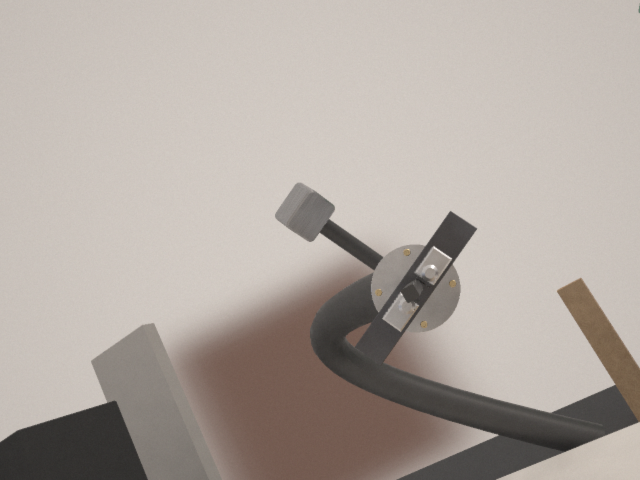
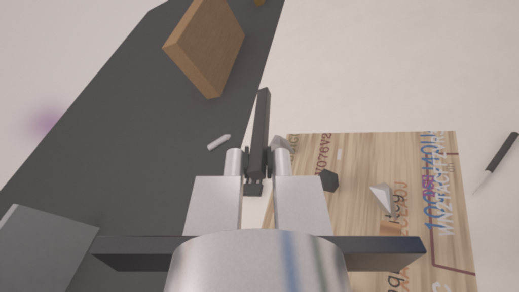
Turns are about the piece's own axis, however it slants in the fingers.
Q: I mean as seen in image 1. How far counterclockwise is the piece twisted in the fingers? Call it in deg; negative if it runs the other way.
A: -25

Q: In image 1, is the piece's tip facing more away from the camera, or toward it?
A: Toward

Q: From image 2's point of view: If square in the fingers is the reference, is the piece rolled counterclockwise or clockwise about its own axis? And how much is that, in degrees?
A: Counterclockwise, 25°

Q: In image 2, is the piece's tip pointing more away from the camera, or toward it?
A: Away
